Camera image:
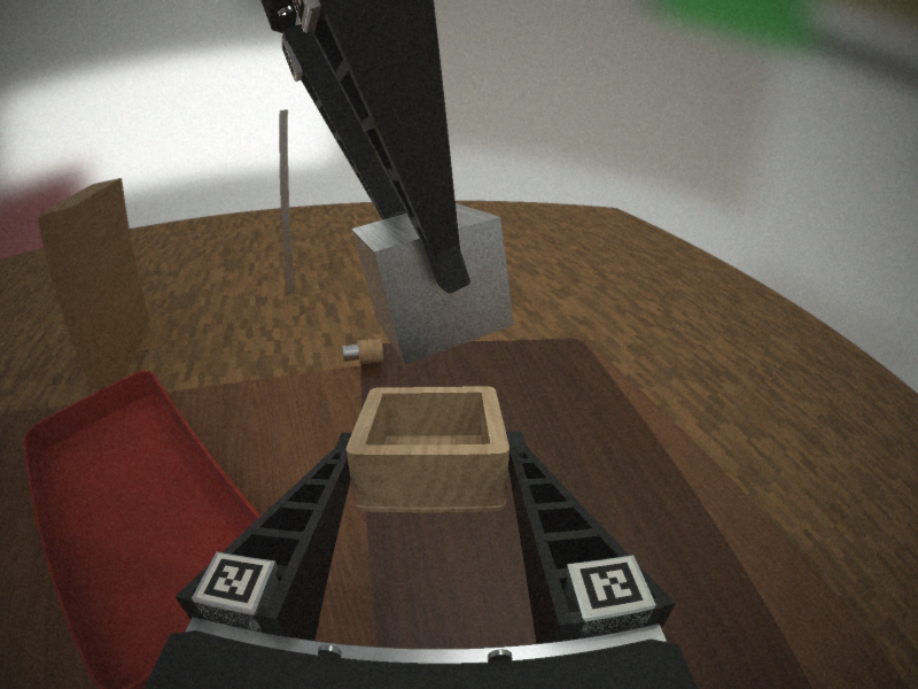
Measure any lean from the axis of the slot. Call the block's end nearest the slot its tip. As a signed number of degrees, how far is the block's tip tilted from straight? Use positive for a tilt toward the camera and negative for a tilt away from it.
-12°

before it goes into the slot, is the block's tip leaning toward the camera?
no

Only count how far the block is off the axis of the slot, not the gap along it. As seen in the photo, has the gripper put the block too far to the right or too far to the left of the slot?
It has put it too far to the right.

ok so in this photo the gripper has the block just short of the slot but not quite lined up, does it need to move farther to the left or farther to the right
farther to the left

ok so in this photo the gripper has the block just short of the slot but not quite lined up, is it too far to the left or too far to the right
too far to the right

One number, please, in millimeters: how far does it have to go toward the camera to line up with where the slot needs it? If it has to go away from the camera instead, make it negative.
+4 mm

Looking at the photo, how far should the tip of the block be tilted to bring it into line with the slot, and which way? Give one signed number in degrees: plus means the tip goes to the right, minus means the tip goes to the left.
-10°

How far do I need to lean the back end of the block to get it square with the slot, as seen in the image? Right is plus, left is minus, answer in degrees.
10°

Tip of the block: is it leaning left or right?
Right.

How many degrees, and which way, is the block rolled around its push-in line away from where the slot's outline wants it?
21° counterclockwise.

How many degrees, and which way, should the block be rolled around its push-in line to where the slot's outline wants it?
21° clockwise.

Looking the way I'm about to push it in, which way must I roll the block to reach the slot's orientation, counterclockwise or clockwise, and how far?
Clockwise, 21°.
